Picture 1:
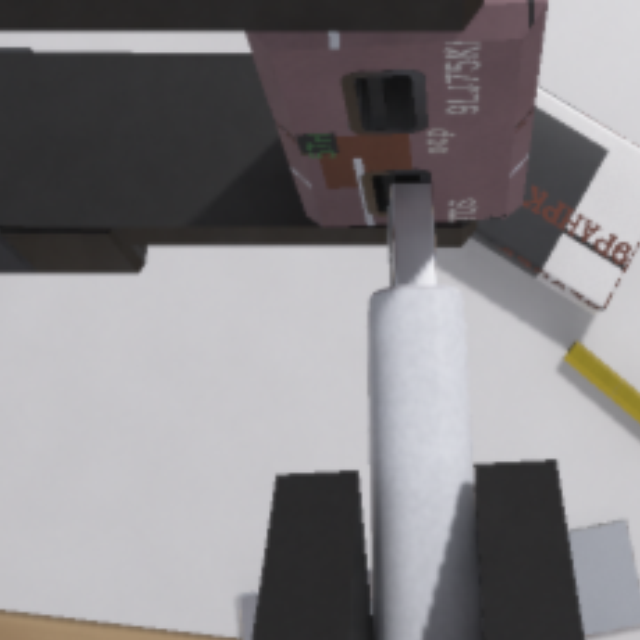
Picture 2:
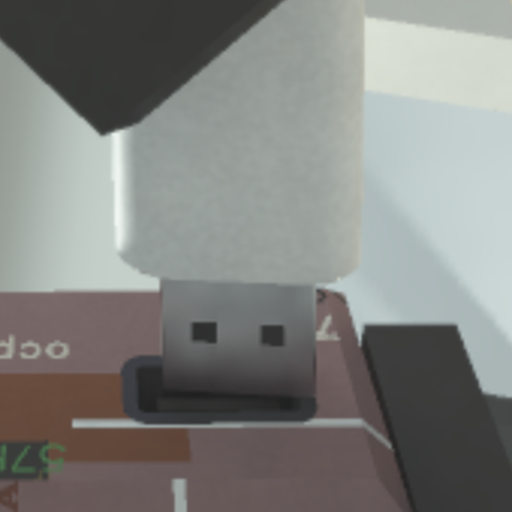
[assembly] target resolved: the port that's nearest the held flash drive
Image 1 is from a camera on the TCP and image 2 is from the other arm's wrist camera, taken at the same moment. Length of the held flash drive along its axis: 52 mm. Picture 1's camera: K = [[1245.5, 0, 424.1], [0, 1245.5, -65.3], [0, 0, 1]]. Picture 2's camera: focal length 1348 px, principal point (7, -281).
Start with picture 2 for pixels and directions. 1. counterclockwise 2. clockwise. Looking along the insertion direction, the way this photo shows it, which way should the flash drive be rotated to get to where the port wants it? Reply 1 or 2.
1
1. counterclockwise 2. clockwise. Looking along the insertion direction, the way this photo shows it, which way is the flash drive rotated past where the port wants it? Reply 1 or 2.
2
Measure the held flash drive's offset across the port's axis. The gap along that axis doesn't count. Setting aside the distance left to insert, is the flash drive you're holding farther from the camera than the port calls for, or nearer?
Farther
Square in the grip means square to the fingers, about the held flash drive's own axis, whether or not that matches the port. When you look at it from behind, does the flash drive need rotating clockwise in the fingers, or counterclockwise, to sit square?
counterclockwise
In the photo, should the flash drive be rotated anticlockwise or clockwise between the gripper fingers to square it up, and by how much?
It should be rotated 6° anticlockwise between the fingers.
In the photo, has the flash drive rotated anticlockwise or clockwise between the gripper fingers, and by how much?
It has rotated 6° clockwise between the fingers.
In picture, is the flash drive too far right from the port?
Yes
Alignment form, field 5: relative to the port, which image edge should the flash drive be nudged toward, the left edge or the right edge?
Left edge
